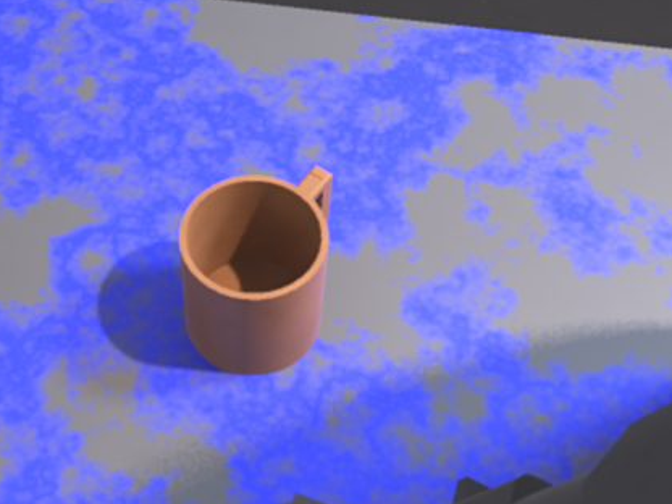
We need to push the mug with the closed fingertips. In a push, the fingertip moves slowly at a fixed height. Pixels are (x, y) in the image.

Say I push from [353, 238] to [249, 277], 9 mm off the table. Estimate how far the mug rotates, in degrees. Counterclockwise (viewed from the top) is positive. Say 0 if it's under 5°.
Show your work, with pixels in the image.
In the image, it goes mostly left.
The center of mass is at [259, 276]. Projected to the push's height, it's at [259, 300].
The push's line passes above the center of mass.
Pushing left, above the center of mass, turns it counterclockwise.
Answer: 23
